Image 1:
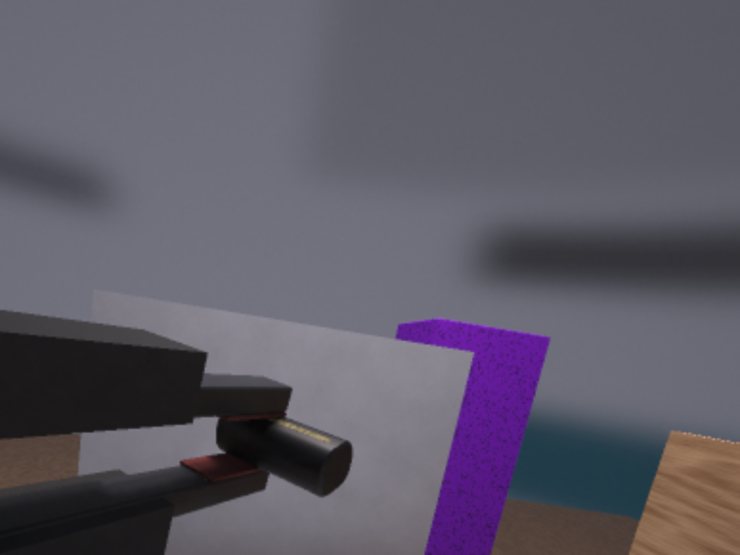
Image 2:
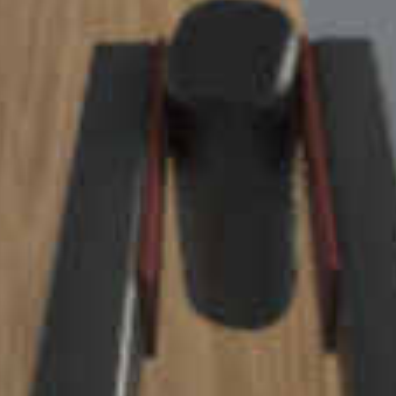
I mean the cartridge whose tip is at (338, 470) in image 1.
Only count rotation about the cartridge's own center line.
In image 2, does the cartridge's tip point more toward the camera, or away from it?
Away
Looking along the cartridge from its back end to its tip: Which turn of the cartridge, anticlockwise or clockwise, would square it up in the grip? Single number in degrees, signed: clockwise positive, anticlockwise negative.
-15
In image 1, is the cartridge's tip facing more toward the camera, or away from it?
Toward
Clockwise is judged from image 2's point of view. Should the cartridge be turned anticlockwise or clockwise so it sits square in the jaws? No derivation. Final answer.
Anticlockwise
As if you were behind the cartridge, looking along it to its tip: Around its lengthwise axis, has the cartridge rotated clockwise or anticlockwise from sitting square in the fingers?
Clockwise
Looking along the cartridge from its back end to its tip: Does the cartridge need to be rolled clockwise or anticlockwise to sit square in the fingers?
Anticlockwise
